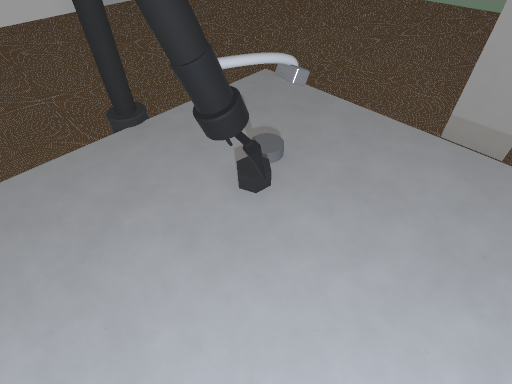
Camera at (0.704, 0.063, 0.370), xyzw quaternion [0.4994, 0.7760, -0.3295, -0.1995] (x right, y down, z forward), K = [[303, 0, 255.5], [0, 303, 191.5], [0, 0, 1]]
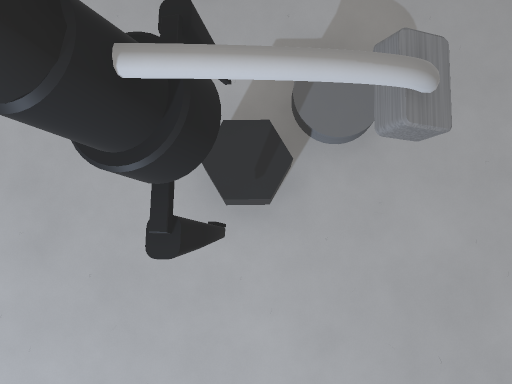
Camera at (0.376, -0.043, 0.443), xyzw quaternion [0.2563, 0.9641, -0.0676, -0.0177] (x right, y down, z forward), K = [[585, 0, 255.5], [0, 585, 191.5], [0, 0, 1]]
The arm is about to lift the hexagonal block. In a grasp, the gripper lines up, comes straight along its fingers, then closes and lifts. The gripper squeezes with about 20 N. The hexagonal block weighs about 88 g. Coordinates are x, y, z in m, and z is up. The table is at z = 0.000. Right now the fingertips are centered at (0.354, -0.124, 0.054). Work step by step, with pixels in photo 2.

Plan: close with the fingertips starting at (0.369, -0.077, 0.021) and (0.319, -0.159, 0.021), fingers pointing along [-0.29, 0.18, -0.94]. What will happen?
Open fingertips: (241, 228) and (246, 99)
Their height above the table: 0.021 m
Way in: clear.
The fingers overlap it by 0.015 m from their tips.
Width at the pads: 0.057 m
Once gripped, the pads press on it head-on.
Weight: about 88 g
Center of mass: (247, 163)
The pads can hold that.
Answer: It's held firmly, and lifts cleanly.
